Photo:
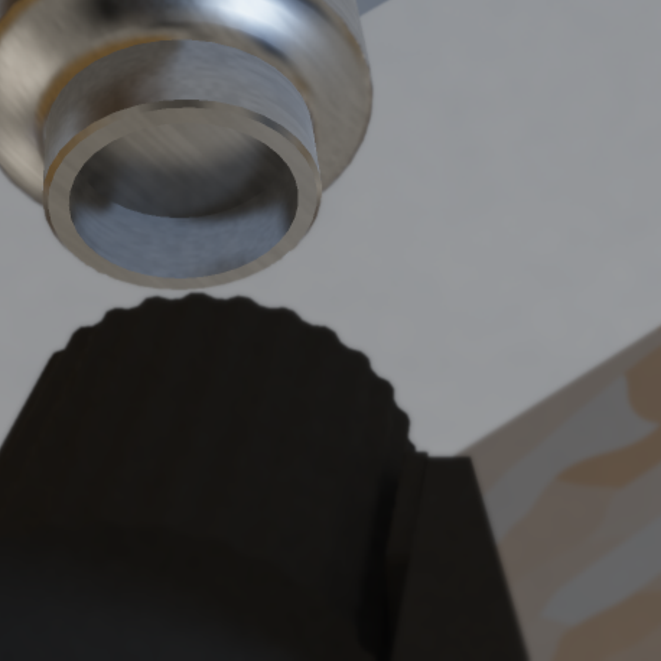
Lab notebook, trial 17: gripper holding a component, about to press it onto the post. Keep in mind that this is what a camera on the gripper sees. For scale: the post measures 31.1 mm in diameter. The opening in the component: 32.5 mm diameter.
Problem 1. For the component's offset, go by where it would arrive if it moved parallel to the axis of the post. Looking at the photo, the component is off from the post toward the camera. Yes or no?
Yes

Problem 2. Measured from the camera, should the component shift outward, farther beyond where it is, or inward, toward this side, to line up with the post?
Outward

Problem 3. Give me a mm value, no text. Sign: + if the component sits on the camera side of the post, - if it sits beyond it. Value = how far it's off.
4.4

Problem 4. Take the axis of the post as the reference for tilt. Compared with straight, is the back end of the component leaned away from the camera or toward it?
Toward the camera

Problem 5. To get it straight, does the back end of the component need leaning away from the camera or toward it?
Away from the camera

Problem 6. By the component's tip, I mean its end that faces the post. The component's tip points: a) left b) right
b

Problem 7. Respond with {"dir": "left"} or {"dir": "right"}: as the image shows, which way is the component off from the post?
{"dir": "right"}
